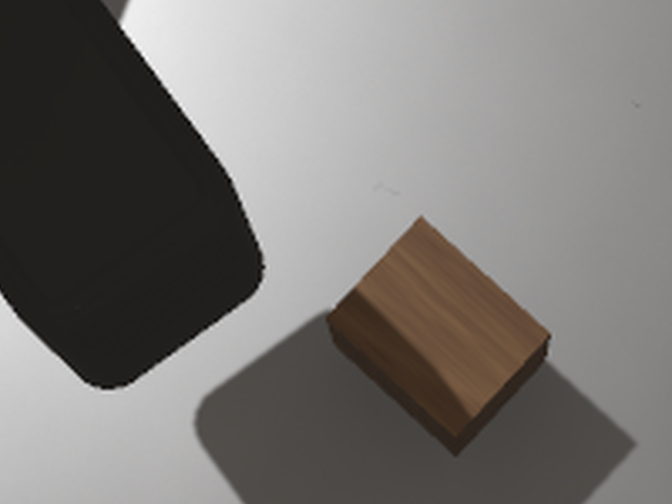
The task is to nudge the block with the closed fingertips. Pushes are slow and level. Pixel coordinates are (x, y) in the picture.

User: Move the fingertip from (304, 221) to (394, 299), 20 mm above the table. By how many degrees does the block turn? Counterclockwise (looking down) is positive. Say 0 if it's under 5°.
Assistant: 0
